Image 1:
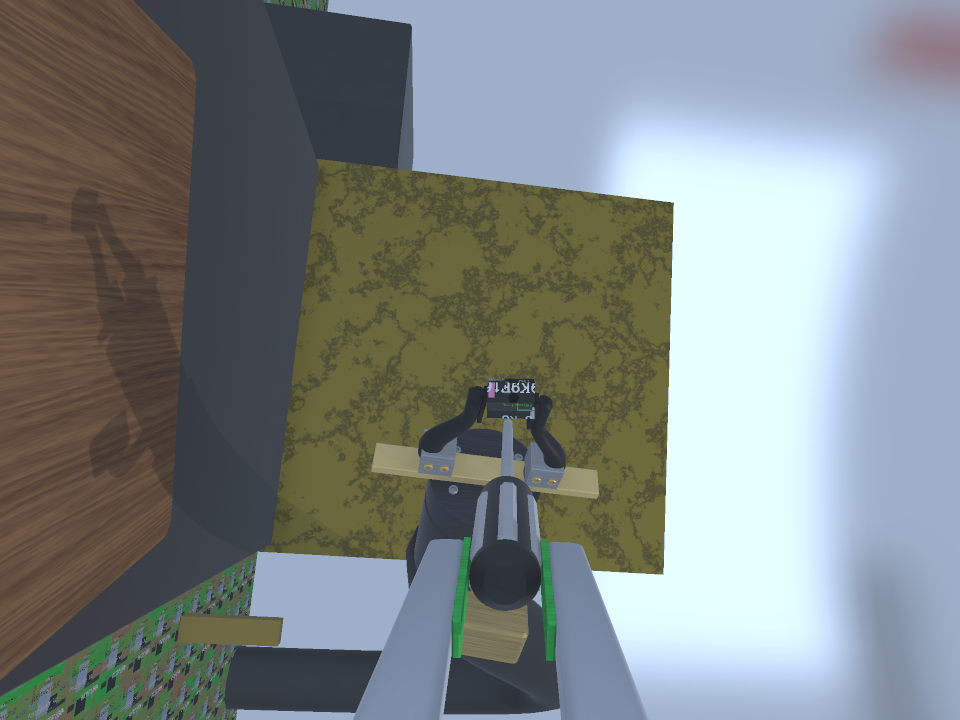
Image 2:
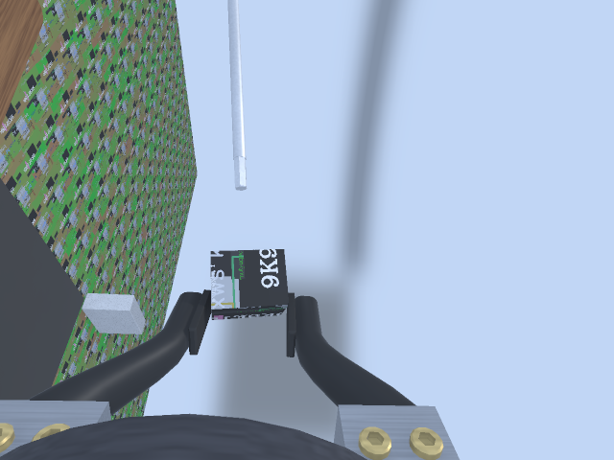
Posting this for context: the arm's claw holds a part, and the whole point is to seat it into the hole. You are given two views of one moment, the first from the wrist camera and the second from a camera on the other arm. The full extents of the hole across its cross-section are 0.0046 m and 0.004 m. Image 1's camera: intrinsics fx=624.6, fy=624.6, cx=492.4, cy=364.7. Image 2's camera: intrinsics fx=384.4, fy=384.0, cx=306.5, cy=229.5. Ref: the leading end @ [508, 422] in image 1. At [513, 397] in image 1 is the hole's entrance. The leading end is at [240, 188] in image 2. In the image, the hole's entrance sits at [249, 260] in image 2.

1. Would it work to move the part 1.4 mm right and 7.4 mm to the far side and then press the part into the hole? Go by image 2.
No. Swing the part's rear end 4 deg to the far side, pivoting on its leading end. Turn it 19 deg clockwise, as seen from its rear end. Then make that move, and slide it straight in.
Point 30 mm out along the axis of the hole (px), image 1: [513, 408]
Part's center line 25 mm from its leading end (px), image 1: [507, 440]
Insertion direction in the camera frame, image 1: [0.03, -0.09, 1.00]
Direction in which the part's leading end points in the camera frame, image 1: [0.03, -0.16, 0.99]
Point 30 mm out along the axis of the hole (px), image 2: [244, 173]
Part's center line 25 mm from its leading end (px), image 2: [238, 118]
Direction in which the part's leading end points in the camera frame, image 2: [0.09, 0.95, -0.31]
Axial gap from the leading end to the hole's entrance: 20.5 mm
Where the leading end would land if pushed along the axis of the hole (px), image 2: [244, 252]
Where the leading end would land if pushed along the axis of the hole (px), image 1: [508, 414]
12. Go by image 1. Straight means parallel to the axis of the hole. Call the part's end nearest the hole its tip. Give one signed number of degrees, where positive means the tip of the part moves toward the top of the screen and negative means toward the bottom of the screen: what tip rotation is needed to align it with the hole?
-4
